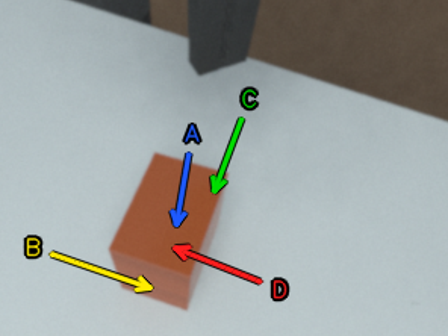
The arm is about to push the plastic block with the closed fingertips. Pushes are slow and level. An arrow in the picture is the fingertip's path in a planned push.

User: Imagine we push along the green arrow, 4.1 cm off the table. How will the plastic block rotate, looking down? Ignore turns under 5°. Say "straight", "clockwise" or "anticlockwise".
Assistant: clockwise
